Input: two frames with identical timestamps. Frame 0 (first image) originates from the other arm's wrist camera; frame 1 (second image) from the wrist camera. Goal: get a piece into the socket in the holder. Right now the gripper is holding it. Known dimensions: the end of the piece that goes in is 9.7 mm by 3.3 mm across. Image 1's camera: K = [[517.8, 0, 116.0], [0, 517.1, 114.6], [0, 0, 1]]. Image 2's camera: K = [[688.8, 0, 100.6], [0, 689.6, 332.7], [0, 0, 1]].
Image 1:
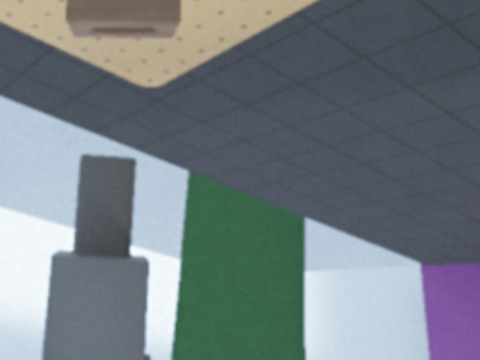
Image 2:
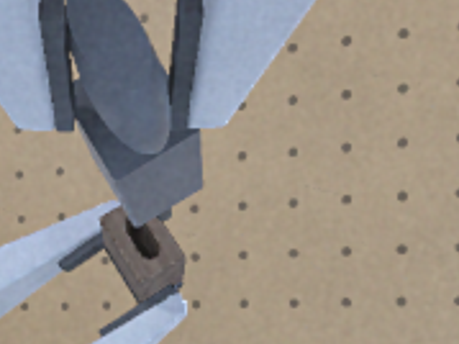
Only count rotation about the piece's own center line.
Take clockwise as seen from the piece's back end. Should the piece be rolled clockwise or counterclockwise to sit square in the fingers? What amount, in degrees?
Clockwise, 29.9°

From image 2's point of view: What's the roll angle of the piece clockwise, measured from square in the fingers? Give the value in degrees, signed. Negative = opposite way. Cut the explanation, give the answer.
-29.9
